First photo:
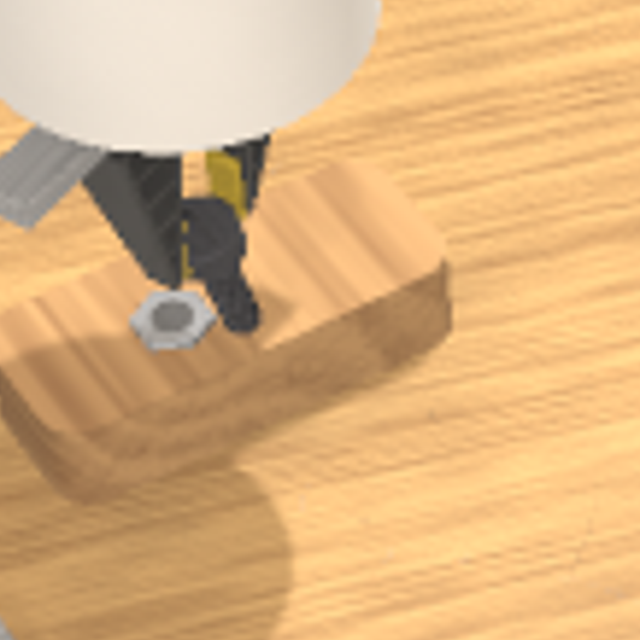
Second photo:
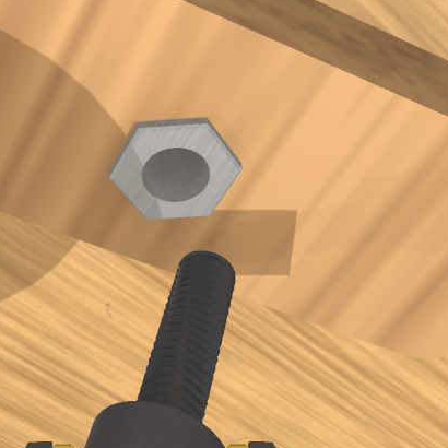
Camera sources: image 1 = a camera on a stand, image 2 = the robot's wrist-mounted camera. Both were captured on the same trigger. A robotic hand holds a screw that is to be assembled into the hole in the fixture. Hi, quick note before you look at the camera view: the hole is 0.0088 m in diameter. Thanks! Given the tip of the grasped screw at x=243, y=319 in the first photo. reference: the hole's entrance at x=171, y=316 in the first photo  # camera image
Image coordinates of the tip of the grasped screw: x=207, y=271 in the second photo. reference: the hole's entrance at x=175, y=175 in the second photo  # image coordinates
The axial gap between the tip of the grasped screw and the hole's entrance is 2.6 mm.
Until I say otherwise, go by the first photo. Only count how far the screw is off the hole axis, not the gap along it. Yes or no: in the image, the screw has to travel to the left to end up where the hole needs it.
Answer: Yes
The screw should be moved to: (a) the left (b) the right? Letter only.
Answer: a
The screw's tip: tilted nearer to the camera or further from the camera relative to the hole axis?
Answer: Further
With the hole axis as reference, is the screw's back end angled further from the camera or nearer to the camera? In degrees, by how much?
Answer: 13 degrees nearer
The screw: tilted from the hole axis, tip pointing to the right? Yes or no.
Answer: Yes
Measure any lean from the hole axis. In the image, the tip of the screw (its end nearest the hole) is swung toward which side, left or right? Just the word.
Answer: right
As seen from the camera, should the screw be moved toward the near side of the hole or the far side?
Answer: far
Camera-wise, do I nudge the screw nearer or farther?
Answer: farther
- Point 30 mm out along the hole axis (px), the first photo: x=153, y=205
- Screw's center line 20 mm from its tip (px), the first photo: x=217, y=267
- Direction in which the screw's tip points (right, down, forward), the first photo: [0.15, 0.38, 0.91]
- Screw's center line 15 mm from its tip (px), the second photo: x=183, y=359
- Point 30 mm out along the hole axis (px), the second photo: x=194, y=365
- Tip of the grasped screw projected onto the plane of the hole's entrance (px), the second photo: x=205, y=257
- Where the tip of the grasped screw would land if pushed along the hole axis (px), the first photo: x=244, y=328
